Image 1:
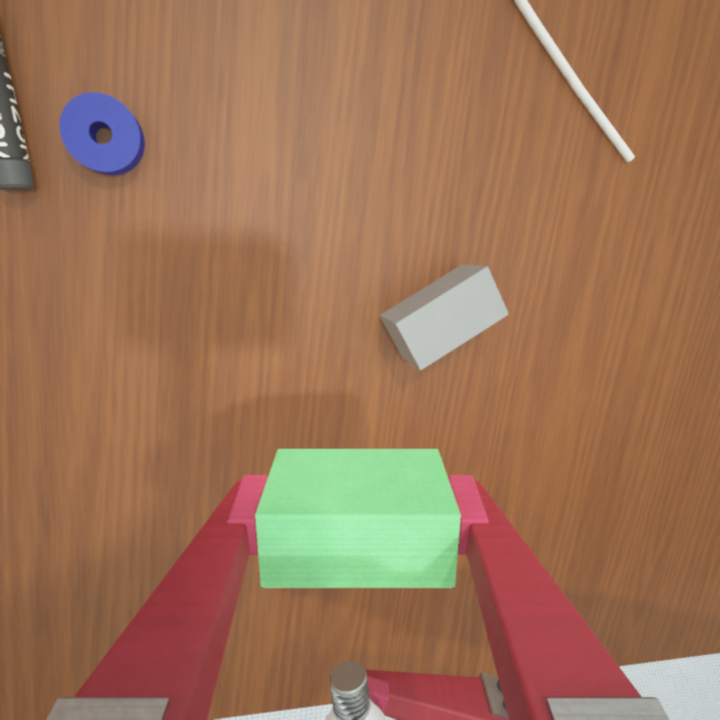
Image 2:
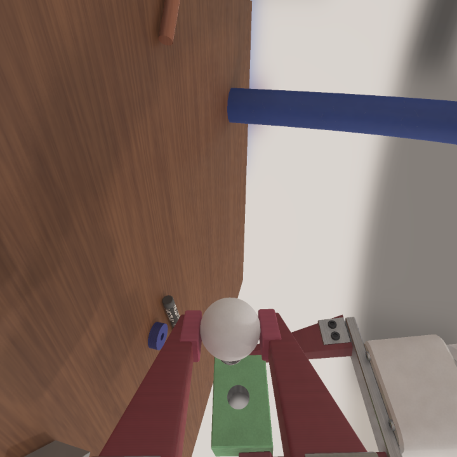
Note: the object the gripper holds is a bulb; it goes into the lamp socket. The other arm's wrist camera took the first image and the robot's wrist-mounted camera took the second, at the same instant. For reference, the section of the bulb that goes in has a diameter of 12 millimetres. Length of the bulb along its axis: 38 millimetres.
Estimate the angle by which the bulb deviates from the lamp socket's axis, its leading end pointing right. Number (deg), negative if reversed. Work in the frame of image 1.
-5.1
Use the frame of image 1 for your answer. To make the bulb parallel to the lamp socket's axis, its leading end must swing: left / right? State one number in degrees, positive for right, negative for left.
5.1
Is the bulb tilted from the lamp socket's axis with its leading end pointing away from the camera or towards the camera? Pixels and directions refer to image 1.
Away
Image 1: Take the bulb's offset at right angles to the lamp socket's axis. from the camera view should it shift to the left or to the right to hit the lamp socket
to the right
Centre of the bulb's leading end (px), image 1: (348, 675)
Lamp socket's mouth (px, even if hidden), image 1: (358, 542)
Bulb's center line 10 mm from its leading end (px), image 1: (351, 701)
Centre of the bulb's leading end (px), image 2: (230, 352)
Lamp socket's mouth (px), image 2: (238, 396)
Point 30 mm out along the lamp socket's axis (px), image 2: (234, 376)
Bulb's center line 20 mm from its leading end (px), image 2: (230, 334)
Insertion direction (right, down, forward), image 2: [0.09, 0.73, 0.68]
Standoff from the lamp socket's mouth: 49.3 mm
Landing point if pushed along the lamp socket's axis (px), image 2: (238, 390)
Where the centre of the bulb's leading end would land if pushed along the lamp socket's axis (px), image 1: (347, 542)
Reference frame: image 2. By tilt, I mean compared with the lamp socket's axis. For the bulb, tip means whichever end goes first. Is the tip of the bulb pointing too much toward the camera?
No
